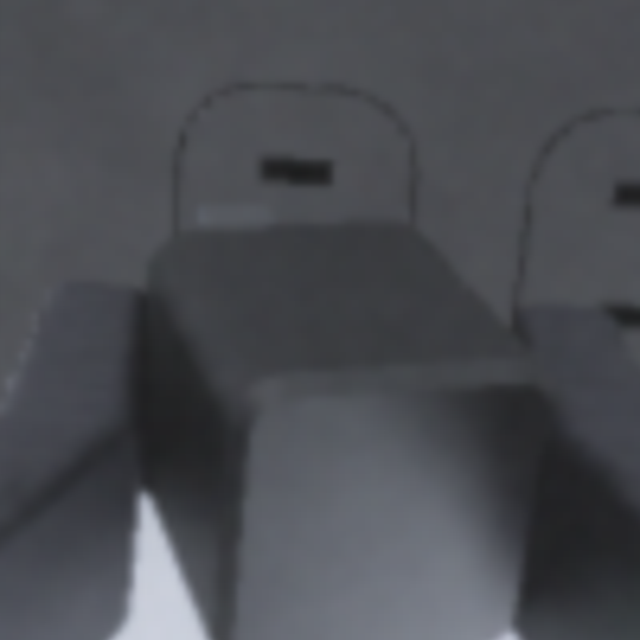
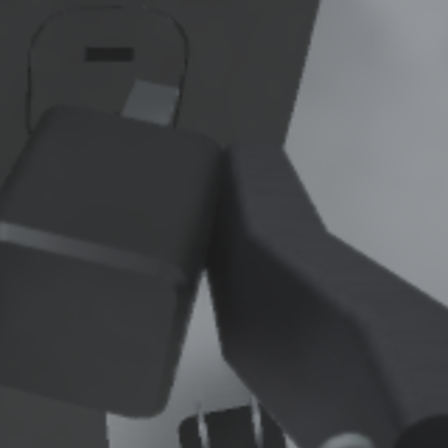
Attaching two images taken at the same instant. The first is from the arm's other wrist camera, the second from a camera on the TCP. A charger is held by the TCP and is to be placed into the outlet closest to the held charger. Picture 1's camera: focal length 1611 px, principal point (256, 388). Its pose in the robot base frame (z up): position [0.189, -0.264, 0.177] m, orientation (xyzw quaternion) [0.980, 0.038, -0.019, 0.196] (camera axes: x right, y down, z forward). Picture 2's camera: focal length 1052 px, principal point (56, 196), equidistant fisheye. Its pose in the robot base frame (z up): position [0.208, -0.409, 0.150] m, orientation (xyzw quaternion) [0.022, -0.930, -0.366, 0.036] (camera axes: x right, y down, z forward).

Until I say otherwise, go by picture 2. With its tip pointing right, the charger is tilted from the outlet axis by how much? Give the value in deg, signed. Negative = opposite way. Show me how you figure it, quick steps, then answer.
Tip at (152, 124)
30 mm back along its center line: (104, 249)
If it were straight, that would be at (180, 274)
The difference has a component of 71.2 px left
At about 7.99 px/mm, that's 71.2 / 7.99 = 8.9 mm
Its back end leans asin(8.9 / 30) = 17° that way, so its tip points right
Answer: 17
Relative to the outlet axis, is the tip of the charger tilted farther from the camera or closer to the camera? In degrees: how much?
Farther, 10°
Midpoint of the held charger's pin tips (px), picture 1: (225, 273)
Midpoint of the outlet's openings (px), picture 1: (291, 232)
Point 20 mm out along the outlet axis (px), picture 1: (284, 298)
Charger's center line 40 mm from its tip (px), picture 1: (363, 491)
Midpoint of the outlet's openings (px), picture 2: (105, 88)
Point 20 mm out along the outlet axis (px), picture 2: (118, 174)
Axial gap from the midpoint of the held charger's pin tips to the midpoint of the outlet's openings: 10.3 mm
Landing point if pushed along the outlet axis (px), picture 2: (144, 82)
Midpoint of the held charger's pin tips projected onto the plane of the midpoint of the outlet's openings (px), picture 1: (233, 241)
